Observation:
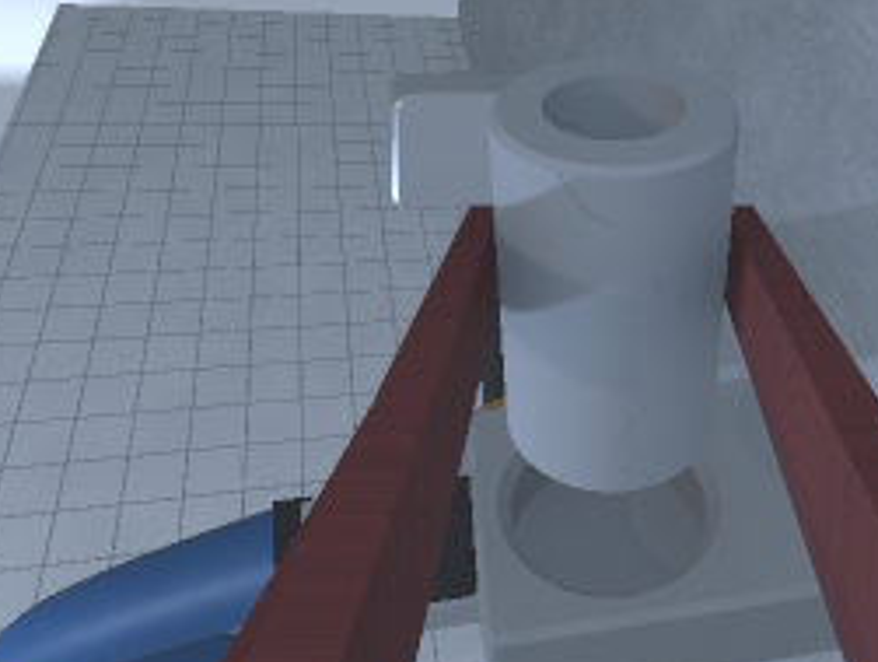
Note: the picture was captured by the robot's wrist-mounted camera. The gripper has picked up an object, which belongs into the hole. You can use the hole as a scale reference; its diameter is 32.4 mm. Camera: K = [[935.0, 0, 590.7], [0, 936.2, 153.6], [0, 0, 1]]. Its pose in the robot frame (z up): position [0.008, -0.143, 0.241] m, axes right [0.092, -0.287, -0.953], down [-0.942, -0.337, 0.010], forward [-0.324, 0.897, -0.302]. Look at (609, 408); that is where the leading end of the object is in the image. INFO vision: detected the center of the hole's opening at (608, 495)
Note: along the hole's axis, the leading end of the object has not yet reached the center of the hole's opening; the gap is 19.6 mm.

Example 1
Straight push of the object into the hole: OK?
Yes. It's lined up and straight, so guide it straight in.
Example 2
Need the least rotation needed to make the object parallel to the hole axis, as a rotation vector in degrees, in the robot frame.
[0, 0, 0]
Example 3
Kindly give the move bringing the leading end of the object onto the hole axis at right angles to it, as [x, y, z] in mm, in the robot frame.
[0.0, 0.0, 0.0]
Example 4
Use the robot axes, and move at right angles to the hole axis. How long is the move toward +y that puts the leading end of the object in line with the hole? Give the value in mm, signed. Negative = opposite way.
0.0
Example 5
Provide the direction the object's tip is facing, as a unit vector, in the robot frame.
[-0.98, 0.16, -0.14]
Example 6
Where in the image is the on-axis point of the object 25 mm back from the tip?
(611, 277)
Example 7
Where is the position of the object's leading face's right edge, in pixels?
(712, 410)
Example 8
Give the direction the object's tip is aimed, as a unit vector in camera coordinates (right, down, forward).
[0.00, 0.86, 0.50]
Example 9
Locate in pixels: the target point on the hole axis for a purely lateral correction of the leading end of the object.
(609, 408)
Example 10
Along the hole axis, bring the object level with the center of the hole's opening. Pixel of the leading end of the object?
(608, 495)
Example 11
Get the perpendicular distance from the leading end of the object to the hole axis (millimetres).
0.0
